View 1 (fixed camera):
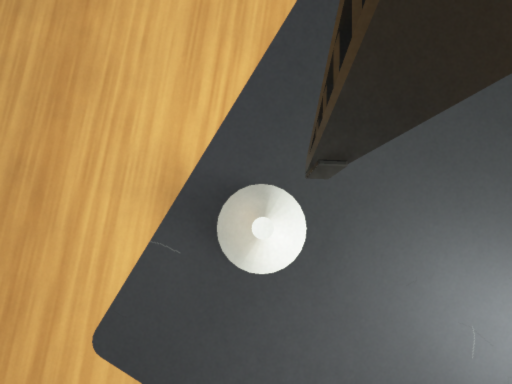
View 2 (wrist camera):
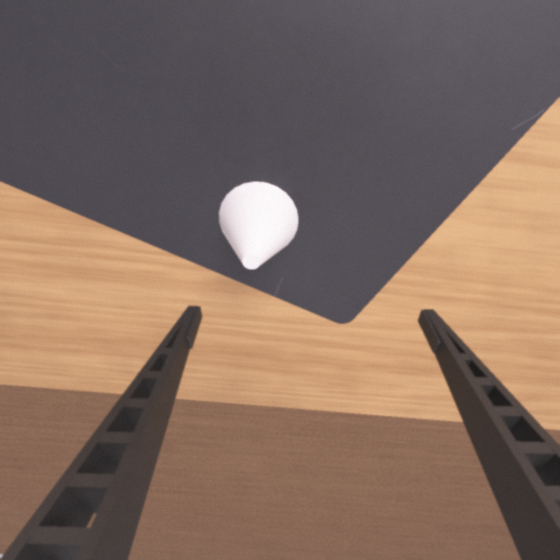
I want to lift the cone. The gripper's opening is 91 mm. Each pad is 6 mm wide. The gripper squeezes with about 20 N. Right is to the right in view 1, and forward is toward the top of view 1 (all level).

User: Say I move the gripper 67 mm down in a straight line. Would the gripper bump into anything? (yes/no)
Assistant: no
